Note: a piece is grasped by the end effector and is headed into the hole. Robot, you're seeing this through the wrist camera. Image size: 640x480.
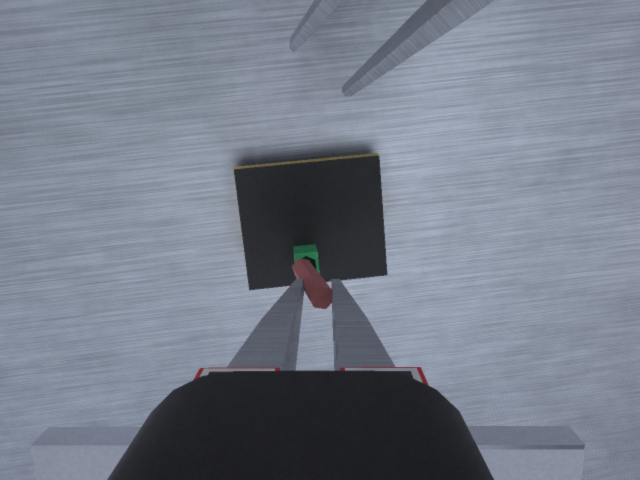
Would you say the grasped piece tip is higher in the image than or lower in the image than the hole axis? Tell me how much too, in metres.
0.0002 m lower
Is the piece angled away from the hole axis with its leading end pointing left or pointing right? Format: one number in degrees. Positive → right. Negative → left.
-8
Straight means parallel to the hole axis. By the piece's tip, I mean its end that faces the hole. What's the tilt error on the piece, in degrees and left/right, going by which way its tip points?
8° left
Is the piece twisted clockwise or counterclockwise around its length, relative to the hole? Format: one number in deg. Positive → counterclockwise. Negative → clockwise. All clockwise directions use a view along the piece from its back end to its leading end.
+12
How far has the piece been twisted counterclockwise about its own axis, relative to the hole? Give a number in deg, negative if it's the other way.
+12
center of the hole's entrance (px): (306,266)
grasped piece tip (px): (301,267)
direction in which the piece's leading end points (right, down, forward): [-0.21, -0.19, 0.96]
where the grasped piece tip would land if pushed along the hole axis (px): (301,266)
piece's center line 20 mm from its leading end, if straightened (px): (302,278)
